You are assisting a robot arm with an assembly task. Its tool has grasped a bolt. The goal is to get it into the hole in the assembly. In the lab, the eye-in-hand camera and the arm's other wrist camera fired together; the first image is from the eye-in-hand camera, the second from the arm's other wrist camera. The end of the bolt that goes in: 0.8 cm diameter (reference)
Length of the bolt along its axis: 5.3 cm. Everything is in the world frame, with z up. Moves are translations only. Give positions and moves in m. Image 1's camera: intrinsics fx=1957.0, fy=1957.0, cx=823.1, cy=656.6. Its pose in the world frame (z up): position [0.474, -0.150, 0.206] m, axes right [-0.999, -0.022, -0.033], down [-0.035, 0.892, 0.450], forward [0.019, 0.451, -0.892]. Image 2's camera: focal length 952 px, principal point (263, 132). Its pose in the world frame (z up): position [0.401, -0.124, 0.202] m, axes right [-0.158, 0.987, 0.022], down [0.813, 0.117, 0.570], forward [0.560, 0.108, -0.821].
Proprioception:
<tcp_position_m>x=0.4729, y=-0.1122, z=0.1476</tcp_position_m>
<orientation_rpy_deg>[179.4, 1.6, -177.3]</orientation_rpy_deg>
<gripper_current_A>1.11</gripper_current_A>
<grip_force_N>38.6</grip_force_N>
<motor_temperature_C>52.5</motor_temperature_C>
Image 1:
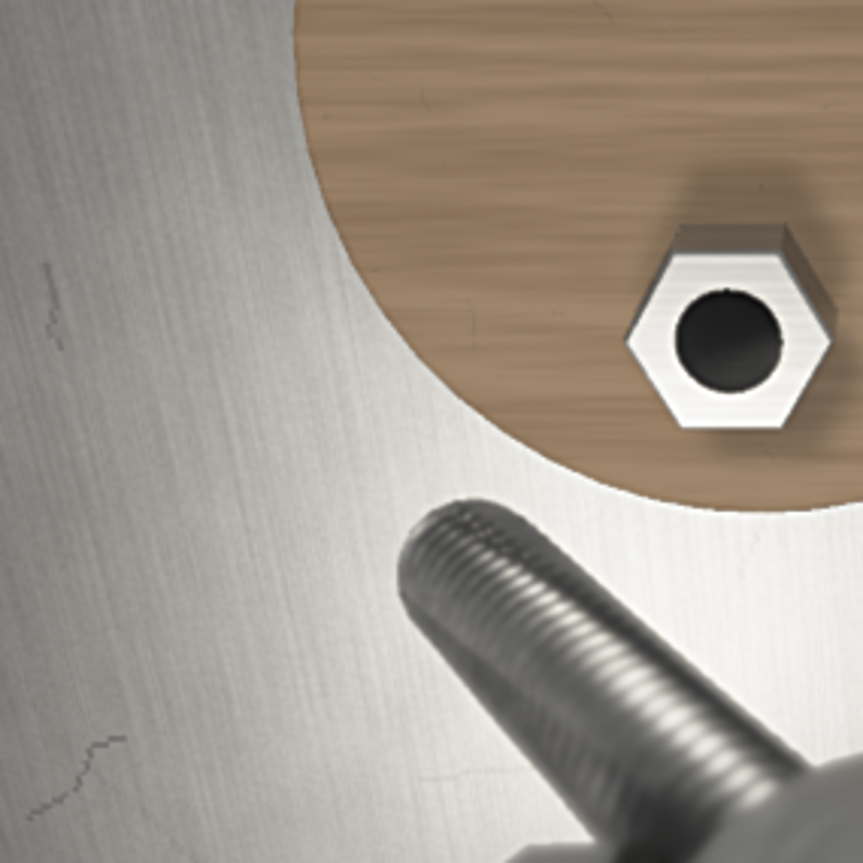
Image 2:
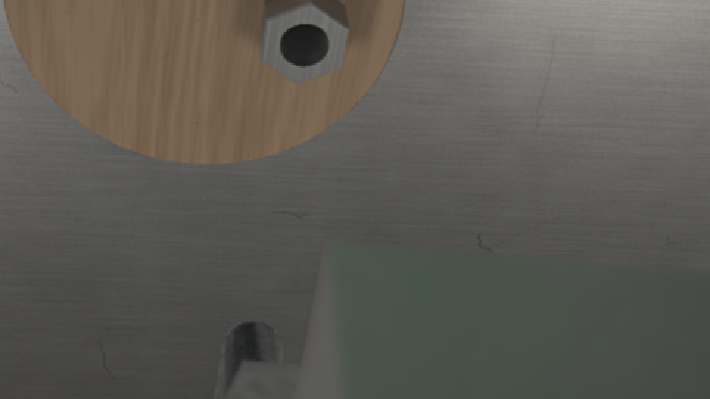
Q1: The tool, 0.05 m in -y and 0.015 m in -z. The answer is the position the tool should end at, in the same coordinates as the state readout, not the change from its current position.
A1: x=0.4729, y=-0.1622, z=0.1326
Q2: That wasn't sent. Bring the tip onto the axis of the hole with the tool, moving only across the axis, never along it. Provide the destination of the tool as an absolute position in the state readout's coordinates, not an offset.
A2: x=0.4647, y=-0.1027, z=0.1476
